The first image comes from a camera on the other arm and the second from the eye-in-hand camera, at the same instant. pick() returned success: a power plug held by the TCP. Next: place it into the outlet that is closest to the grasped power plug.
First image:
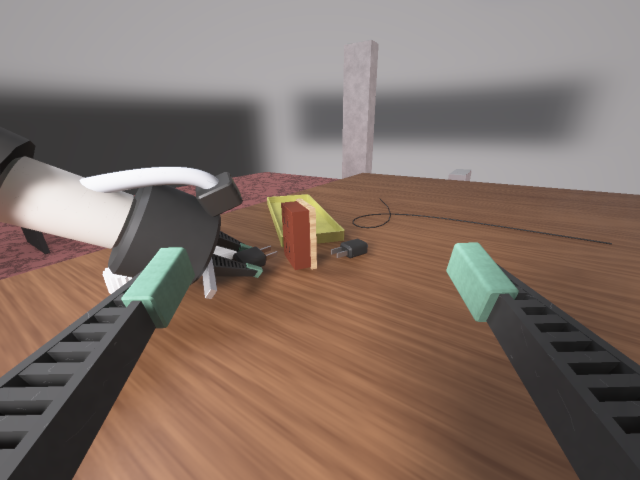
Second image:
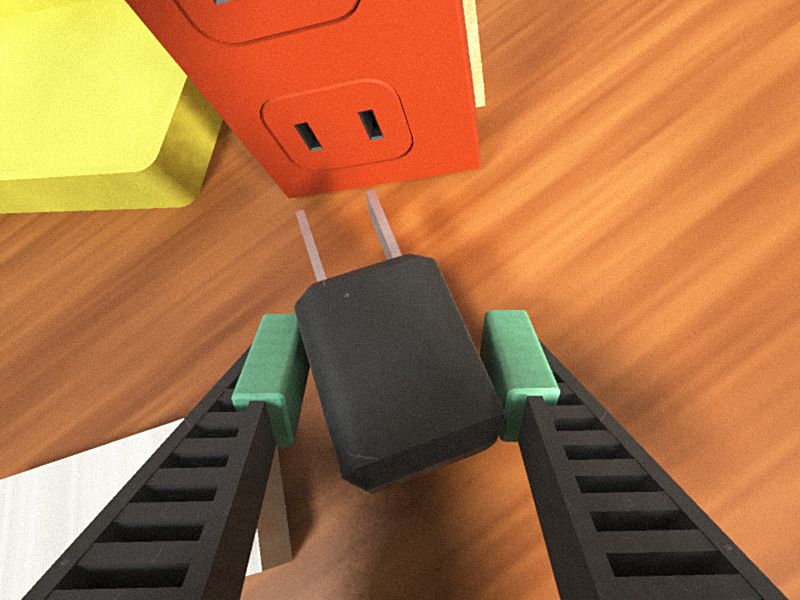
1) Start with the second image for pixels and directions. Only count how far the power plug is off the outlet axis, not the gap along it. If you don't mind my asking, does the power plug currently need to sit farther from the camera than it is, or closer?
closer
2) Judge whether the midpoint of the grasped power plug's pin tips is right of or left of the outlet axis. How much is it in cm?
0.0 cm
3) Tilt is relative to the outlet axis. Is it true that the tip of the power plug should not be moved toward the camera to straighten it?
No
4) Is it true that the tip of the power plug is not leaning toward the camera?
Yes
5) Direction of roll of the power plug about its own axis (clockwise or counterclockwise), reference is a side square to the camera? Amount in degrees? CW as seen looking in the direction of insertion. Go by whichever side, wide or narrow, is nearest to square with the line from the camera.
5° clockwise
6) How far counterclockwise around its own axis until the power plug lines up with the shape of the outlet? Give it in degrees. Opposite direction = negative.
15
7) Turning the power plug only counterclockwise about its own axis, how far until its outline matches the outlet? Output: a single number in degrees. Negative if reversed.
15
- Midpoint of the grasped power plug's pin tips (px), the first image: (273, 250)
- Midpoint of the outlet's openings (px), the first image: (287, 247)
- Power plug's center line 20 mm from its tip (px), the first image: (258, 256)
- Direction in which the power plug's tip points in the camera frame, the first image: [0.73, -0.28, 0.62]
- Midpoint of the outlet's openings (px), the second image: (339, 131)
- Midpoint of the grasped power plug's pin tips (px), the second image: (336, 209)
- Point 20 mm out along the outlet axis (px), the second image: (333, 222)
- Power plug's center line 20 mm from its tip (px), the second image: (371, 304)
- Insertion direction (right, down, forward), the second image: [0.00, -0.93, 0.37]
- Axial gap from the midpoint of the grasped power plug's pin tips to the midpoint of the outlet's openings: 1.7 cm
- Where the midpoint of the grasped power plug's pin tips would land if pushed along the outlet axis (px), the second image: (341, 136)
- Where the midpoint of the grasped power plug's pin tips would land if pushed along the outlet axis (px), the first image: (287, 248)
